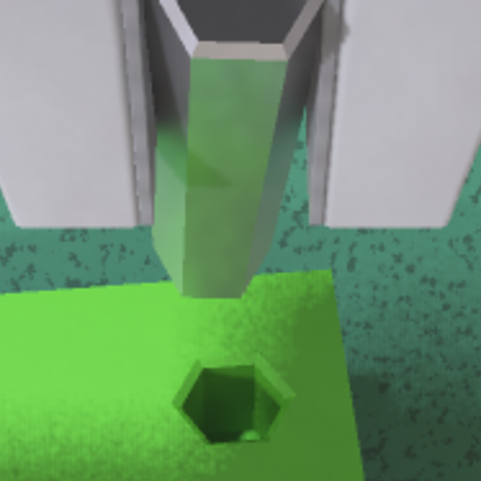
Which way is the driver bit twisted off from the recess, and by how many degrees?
Clockwise, 5°
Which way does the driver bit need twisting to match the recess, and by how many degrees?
Counterclockwise, 5°
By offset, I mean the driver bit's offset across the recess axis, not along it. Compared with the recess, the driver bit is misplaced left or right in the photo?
Left
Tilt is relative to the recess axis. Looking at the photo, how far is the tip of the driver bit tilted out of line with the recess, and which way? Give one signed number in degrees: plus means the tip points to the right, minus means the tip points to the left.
-2°
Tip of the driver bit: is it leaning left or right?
Left.
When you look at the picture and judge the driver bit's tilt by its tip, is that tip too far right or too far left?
The tip is too far left.
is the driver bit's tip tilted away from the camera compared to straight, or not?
yes
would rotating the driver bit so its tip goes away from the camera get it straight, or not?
no
